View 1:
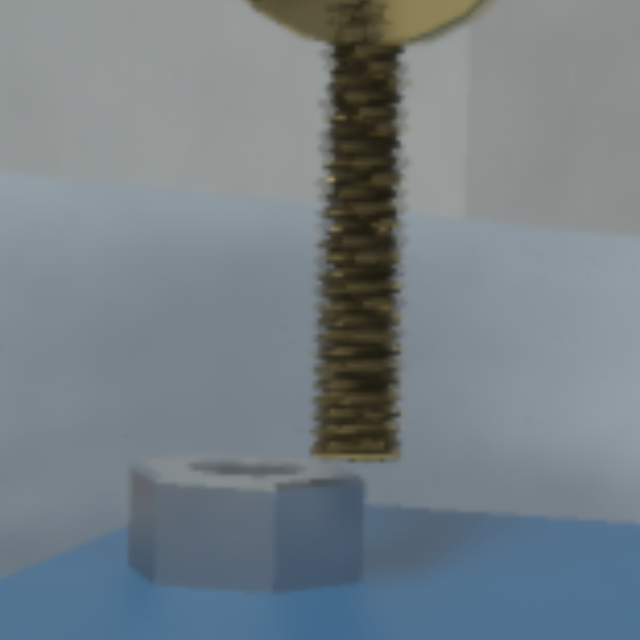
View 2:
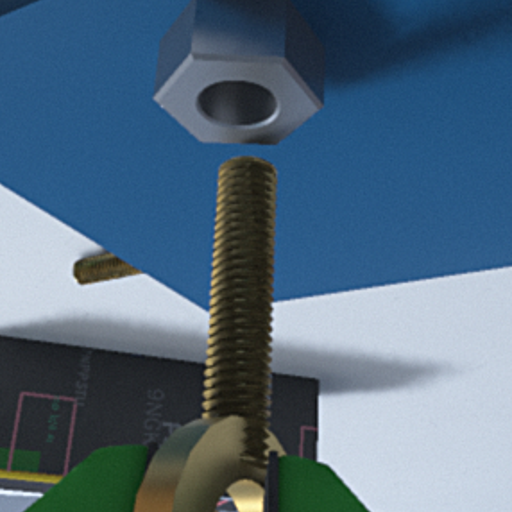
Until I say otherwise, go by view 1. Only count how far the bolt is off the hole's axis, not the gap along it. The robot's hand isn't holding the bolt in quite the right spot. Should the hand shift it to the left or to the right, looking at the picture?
It should shift it to the left.

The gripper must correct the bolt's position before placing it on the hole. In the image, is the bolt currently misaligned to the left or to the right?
To the right

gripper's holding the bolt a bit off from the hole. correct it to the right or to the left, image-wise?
to the left

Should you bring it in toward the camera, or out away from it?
Out away from it

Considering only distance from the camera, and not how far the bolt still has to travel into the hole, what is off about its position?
It is too close to the camera

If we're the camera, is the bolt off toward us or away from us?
toward us
